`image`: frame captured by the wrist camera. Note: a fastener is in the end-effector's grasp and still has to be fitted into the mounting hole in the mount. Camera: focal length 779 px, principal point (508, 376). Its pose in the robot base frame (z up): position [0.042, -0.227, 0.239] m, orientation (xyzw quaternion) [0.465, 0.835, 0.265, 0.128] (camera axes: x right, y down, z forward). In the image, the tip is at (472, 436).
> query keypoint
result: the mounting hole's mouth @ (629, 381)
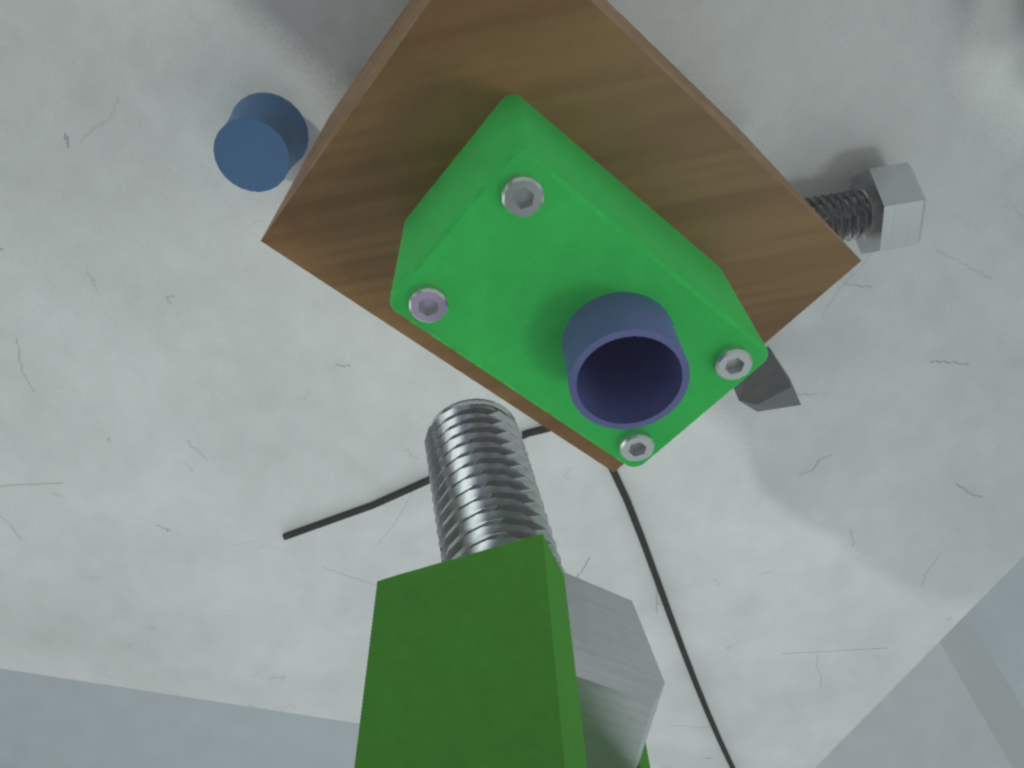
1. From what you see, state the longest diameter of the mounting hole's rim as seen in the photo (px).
107 px
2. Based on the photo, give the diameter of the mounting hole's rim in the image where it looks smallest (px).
85 px
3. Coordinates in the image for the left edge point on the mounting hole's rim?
(576, 388)
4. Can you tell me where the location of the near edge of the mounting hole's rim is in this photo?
(626, 336)
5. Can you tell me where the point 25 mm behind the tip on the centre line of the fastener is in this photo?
(496, 542)
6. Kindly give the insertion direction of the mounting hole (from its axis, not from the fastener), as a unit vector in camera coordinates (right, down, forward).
[-0.03, -0.56, 0.83]
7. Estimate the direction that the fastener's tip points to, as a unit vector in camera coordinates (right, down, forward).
[-0.17, -0.52, 0.83]
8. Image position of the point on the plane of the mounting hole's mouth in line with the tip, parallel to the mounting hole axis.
(472, 424)
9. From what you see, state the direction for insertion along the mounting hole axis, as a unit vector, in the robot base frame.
[0.00, 0.00, -1.00]
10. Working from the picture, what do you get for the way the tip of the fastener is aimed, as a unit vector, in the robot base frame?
[0.11, -0.10, -0.99]
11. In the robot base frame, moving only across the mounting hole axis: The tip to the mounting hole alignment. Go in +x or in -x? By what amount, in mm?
-x, 20.7 mm
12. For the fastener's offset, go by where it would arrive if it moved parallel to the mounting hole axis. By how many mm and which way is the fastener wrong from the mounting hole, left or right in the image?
26.7 mm left
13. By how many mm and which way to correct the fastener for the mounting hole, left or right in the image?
26.7 mm right
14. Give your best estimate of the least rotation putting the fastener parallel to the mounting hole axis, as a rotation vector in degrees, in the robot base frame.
[6, 6, 0]
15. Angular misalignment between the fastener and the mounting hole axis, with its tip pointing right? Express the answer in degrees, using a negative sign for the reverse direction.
-8
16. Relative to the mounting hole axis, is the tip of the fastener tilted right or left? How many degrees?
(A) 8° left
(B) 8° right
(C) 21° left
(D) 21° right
A
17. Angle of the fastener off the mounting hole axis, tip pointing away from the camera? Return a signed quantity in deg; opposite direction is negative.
1
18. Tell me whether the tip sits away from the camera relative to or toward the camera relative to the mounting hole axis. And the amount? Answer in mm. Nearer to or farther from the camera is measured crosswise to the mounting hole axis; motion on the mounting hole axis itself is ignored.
away, 4.7 mm
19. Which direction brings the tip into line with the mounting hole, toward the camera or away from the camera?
toward
